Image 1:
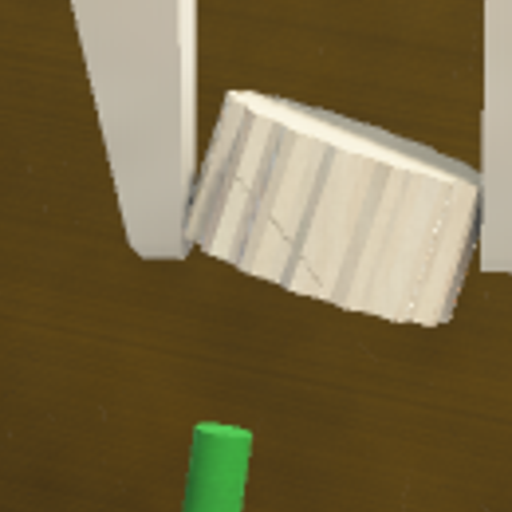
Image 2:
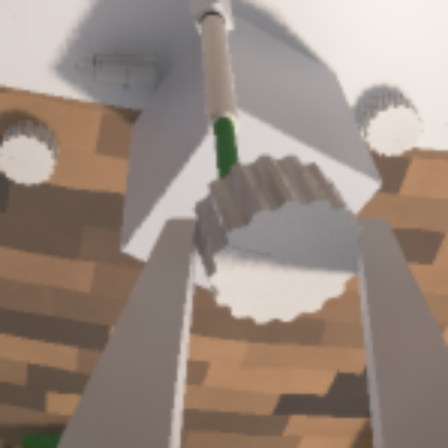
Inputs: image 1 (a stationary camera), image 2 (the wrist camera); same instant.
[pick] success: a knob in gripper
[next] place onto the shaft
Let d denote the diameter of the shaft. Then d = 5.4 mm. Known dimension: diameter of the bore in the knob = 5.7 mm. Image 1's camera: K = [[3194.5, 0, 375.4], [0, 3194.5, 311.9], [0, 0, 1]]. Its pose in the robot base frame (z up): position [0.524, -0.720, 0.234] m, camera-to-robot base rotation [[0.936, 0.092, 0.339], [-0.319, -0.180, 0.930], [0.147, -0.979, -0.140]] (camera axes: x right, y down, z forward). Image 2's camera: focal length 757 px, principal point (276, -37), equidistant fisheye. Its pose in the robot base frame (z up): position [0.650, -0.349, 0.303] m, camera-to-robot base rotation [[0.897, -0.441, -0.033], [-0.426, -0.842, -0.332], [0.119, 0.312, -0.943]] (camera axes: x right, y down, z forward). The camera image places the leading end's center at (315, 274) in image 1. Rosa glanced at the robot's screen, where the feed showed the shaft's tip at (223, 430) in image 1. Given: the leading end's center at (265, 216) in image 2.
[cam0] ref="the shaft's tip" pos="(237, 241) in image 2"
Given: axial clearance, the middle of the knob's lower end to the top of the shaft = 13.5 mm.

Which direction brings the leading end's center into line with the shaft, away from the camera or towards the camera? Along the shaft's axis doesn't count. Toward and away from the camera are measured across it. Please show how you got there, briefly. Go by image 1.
Image 1: leading end at (315, 274), shaft at (223, 430)
Image 2: leading end at (265, 216), shaft at (237, 241)
Let g be the gap along the axis, d the offset away from image 1's camera, and s the offset to the right in image 1
s ≈ 6.4 mm
In image 1 it looks 16.1 mm out along the axis: 0.98 g + 0.18 d = 16.1
In image 2 it looks -3.8 mm out along the axis: 0.63 g - 0.77 d - 0.05 s = -3.8
Solving: g = 13.6 mm, d = 15.6 mm
=> towards

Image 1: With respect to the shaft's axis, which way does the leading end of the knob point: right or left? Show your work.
Leading end at (315, 274)
10 mm back along its center line: (348, 177)
If it were straight, that would be at (330, 172)
The difference has a component of 19.2 px right
At about 10.39 px/mm, that's 19.2 / 10.39 = 1.8 mm
Its tail end leans asin(1.8 / 10) = 10° that way, so its leading end points left
=> left
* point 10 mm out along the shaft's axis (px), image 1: (238, 324)
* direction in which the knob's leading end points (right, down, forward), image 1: [-0.33, 0.93, 0.16]
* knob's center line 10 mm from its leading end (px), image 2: (282, 250)
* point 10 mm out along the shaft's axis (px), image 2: (241, 272)
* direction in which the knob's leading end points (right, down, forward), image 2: [-0.30, -0.31, 0.90]
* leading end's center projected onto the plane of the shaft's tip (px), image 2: (257, 175)
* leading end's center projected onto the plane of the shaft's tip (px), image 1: (295, 410)
